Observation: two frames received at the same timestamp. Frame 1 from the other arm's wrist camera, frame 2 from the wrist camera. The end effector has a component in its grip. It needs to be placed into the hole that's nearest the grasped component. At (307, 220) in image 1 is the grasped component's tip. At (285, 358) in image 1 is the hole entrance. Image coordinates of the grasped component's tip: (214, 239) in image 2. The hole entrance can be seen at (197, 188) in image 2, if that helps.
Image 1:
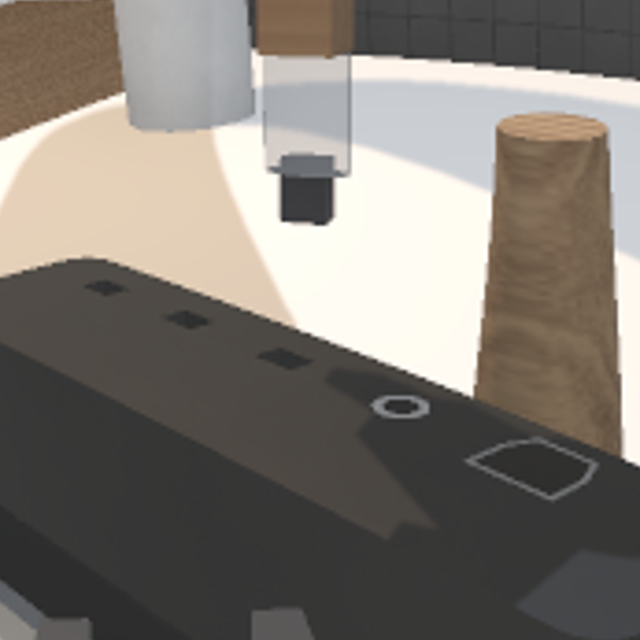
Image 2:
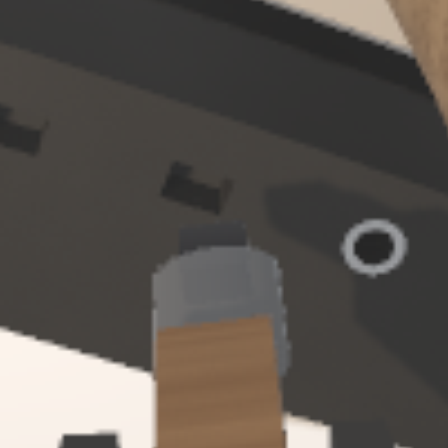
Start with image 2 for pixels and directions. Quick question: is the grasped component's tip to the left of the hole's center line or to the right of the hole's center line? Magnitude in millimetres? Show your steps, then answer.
Tip at (214, 239), hole at (197, 188)
Gap along the axis ≈ 28.0 mm
Pushed straight in, it lands at (210, 157)
Its miss has a component of 14.6 px right
Scale that way ≈ 6.06 px/mm
Offset = 14.6 / 6.06 = 2.4 mm
Answer: 2.4 mm right

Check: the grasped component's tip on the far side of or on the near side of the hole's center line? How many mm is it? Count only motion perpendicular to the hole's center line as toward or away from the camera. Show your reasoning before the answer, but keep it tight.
Image 2: tip at (214, 239), hole at (197, 188)
Image 1: tip at (307, 220), hole at (285, 358)
Let g be the gap along the axis, d the offset away from image 2's camera, and s the offset to the right in image 2
s ≈ 2.4 mm
In image 2 it looks 7.5 mm out along the axis: 0.45 g + 0.89 d - 0.01 s = 7.5
In image 1 it looks 27.6 mm out along the axis: 0.93 g - 0.33 d - 0.16 s = 27.6
Solving: g = 28.1 mm, d = -5.7 mm
Answer: 5.7 mm to the near side

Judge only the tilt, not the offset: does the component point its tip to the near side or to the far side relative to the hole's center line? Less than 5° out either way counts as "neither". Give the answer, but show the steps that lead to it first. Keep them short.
If it were straight, the component would be seen about 29° from end-on
It's seen about 29° from end-on
Its rear end leans 29 - 29 = 0°
Answer: neither

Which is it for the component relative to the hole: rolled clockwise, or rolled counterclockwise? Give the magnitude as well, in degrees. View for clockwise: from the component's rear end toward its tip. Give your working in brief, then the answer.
Across its tip, its midline runs from (184, 243) to (245, 235)
Matched to the hole, that would run from (185, 229) to (243, 248)
So it's rolled about 29° counterclockwise
Answer: 29° counterclockwise
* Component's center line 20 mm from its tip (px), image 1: (306, 122)
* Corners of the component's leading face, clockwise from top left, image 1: (281, 222), (290, 215), (333, 219), (325, 225)
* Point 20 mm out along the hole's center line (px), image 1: (284, 265)
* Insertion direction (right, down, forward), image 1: [0.03, 0.86, 0.51]
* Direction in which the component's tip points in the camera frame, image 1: [0.03, 0.86, 0.51]
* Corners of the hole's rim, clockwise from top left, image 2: (173, 160), (235, 181), (220, 215), (159, 196)
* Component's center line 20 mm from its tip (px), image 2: (217, 310)
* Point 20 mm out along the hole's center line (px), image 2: (198, 247)
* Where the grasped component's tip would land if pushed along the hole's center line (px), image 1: (307, 351)

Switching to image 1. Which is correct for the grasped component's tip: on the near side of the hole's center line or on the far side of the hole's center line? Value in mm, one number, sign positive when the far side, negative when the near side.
4.1

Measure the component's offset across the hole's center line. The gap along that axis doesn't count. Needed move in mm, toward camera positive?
4.1 mm
